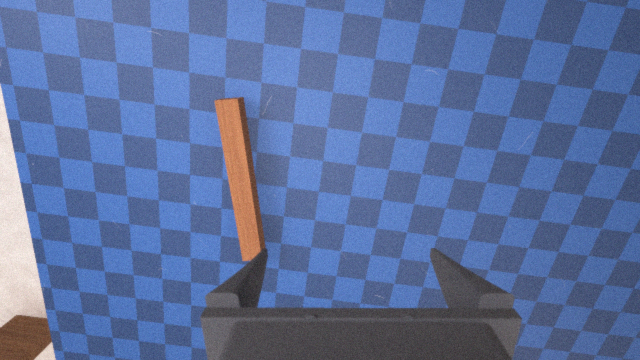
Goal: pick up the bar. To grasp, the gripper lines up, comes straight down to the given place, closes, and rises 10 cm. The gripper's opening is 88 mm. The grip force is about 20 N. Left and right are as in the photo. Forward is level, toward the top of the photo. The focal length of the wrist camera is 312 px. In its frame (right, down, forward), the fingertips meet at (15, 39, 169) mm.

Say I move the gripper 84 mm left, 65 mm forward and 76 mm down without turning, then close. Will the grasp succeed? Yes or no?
No

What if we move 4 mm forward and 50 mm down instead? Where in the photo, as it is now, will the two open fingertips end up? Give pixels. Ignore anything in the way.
(280, 207) and (408, 206)

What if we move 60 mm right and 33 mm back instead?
(374, 304) and (530, 304)
